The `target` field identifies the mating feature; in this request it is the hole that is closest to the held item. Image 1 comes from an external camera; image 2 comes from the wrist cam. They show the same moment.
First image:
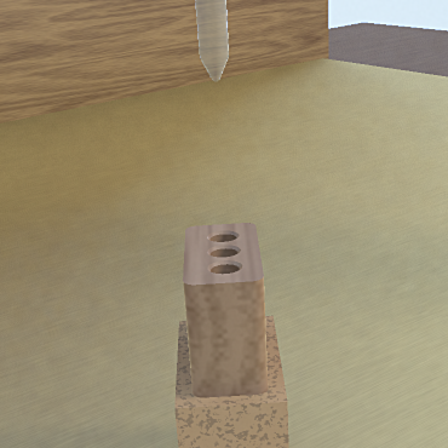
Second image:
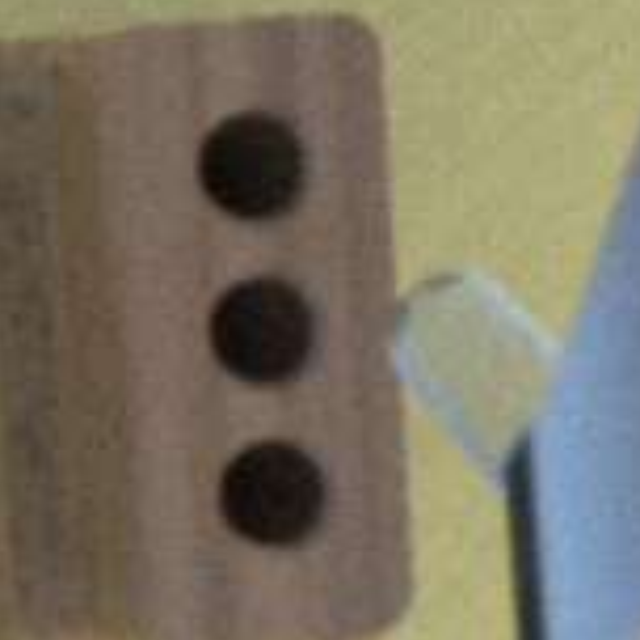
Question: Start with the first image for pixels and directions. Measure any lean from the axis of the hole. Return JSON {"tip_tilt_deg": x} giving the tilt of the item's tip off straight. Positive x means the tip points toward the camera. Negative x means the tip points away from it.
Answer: {"tip_tilt_deg": -19}

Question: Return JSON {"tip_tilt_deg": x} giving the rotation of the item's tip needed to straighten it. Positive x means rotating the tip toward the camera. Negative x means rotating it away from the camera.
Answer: {"tip_tilt_deg": 19}

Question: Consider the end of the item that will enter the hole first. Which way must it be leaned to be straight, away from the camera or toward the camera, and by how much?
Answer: Toward the camera, 19°

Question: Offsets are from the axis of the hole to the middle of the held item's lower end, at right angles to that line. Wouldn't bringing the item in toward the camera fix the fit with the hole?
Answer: No

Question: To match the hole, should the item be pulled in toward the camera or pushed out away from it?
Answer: Pushed out

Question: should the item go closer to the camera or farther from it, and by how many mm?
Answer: farther from the camera, 3 mm

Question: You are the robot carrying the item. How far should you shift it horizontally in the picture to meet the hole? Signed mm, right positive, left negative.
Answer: -1 mm
